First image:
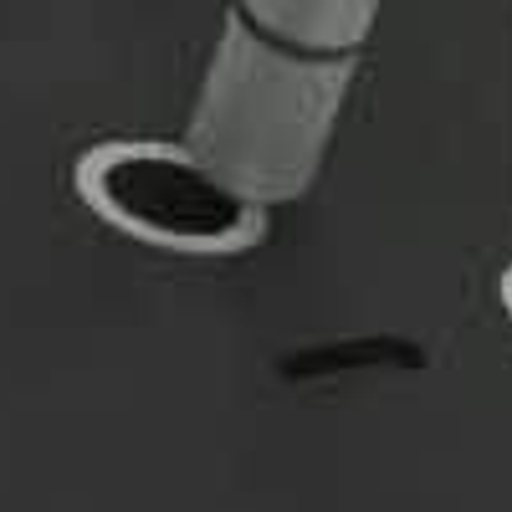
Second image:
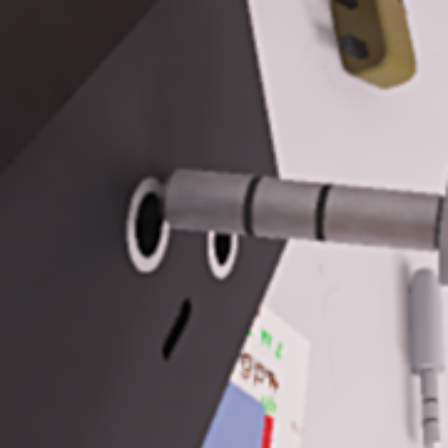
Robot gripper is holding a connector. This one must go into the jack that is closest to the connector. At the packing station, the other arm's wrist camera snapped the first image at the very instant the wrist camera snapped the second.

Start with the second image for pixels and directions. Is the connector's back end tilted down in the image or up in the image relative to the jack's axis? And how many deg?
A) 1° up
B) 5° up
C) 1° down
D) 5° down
D
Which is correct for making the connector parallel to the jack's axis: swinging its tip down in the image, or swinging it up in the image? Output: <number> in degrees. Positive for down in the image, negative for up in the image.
5
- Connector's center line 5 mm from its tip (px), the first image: (272, 93)
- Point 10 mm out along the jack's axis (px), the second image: (245, 226)
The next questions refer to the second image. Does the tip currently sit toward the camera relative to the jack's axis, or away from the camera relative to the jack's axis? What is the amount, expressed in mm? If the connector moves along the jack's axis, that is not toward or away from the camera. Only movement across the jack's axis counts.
Away, 3.5 mm
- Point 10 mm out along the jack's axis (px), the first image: (225, 15)
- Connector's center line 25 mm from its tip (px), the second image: (400, 219)
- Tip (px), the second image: (168, 197)
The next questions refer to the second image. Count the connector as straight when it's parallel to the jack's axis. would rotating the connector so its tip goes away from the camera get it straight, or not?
yes
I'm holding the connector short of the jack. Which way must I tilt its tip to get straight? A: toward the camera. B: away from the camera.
B
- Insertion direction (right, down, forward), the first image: [-0.25, 0.71, 0.65]
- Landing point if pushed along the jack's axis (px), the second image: (164, 197)
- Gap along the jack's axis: 0.3 mm
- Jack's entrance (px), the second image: (149, 224)
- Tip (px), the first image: (241, 177)
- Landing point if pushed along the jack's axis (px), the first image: (240, 183)
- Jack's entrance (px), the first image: (172, 197)
